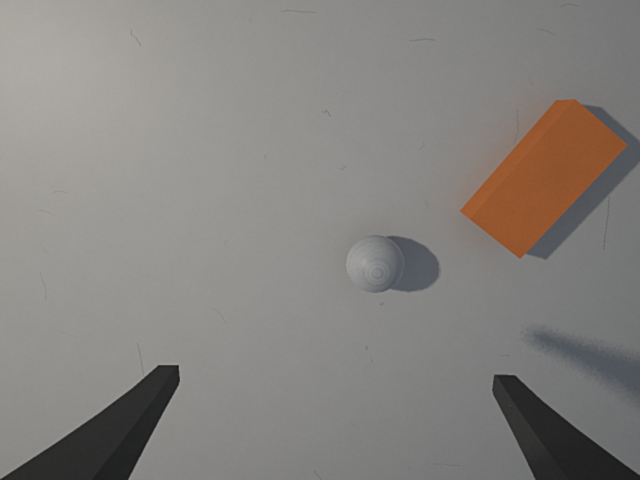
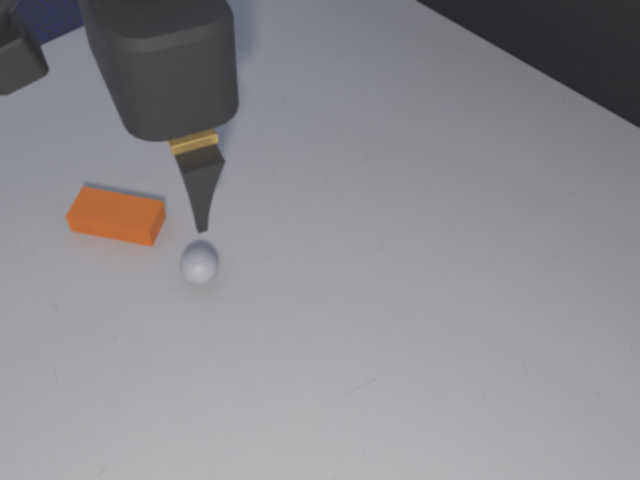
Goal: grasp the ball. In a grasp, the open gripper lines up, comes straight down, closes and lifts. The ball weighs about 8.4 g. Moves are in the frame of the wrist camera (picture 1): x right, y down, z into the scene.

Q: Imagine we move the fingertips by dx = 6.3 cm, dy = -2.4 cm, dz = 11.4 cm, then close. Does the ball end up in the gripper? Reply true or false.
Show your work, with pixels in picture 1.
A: Open fingertips: [370, 260] and [531, 264]
Their height above the table: 1.6 cm
Way in: a finger hits the ball at [371, 272].
Answer: false

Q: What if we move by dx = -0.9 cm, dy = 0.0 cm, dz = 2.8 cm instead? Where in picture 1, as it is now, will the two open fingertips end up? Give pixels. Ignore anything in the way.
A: [178, 347] and [431, 354]

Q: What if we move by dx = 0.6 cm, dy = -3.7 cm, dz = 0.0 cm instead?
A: [201, 233] and [515, 238]

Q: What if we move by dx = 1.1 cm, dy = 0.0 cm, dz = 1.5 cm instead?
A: [231, 358] and [510, 365]

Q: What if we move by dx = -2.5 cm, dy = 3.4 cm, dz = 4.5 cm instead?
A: [150, 430] and [376, 438]
